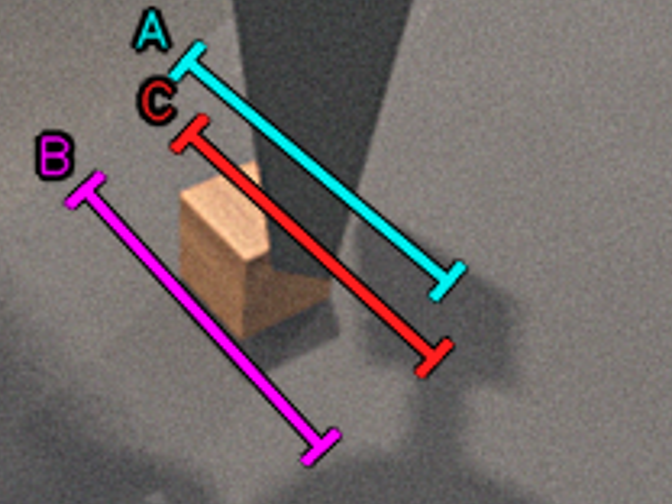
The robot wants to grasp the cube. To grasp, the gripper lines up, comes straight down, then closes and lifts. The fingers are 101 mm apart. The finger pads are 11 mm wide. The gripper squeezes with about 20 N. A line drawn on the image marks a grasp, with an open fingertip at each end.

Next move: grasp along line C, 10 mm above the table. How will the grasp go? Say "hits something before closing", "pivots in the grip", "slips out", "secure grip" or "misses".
secure grip
